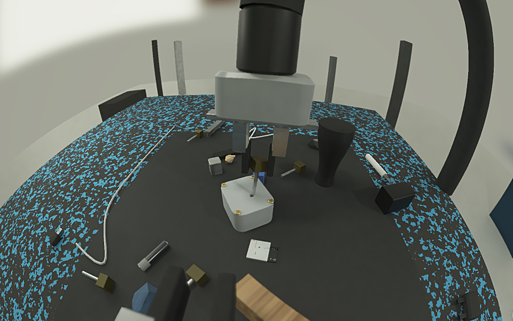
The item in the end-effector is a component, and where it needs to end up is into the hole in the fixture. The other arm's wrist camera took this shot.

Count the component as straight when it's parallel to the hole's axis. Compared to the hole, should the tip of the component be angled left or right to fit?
Right.

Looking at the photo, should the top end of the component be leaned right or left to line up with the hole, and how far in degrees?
Left, 8.5°

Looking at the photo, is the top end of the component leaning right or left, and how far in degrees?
Right, 8.5°

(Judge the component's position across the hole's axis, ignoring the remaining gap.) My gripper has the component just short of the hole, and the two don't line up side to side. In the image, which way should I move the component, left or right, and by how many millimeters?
Left, 2 mm

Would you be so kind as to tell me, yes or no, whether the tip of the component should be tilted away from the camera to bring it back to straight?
Yes

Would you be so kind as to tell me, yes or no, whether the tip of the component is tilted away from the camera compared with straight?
No

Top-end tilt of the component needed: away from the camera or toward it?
The top end needs tilting 8.7° toward the camera.
